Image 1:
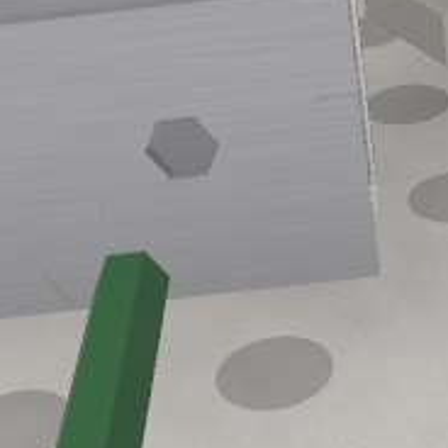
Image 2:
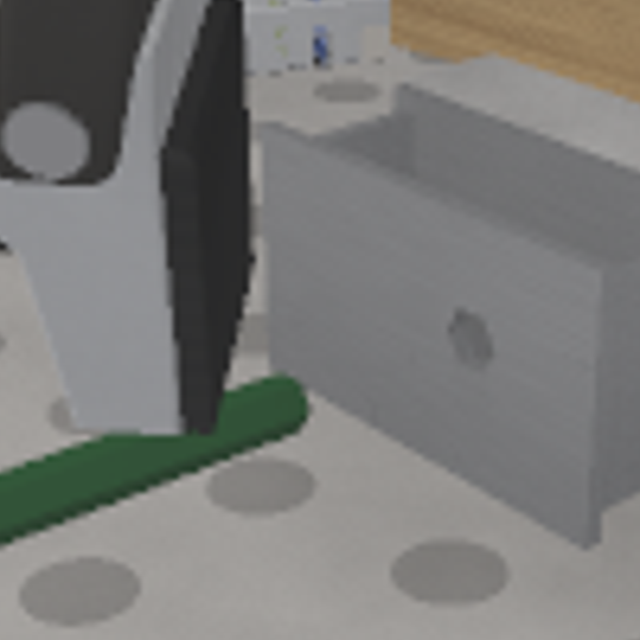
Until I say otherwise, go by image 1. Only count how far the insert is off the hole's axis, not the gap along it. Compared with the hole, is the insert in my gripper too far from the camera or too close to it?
It's too far from the camera.
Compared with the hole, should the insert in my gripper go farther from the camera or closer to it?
It should go closer to the camera.
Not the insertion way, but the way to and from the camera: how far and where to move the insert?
2.2 mm closer to the camera
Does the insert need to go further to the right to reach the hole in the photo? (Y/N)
Y
